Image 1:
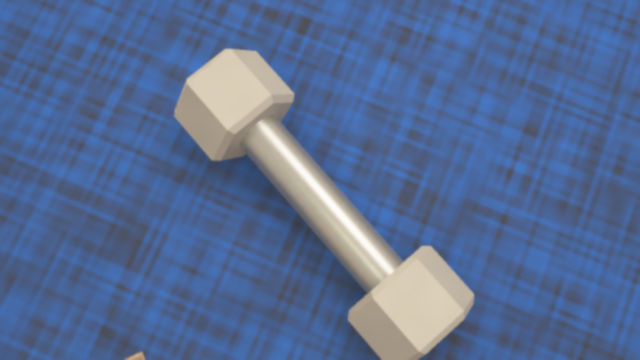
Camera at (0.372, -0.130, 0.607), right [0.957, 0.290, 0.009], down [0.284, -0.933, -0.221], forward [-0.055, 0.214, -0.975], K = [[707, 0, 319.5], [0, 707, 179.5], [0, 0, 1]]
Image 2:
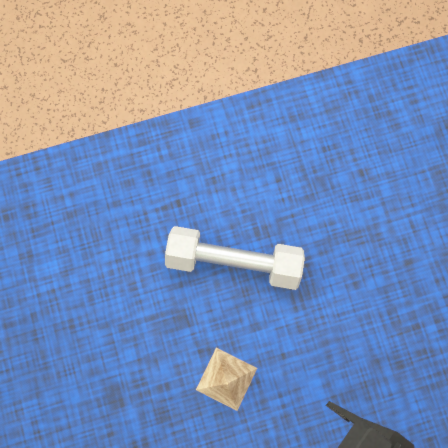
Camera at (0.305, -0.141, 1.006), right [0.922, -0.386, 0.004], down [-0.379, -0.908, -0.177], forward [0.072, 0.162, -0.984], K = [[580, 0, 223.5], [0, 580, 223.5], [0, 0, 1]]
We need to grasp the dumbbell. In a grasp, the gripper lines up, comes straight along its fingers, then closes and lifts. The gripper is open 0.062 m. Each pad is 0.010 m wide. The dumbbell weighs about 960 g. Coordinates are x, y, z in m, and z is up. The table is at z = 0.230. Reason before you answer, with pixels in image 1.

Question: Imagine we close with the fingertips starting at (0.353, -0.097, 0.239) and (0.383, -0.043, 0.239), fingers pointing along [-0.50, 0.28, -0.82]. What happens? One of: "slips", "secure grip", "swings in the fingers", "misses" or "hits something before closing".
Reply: Open fingertips: (297, 267) and (381, 186)
Their height above the table: 0.009 m
Way in: clear.
The fingers overlap it by 0.036 m from their tips.
Width at the pads: 0.024 m
Once gripped, the pads press on it head-on.
Weight: about 960 g
Center of mass: (320, 202)
The pads can hold that.
Answer: secure grip
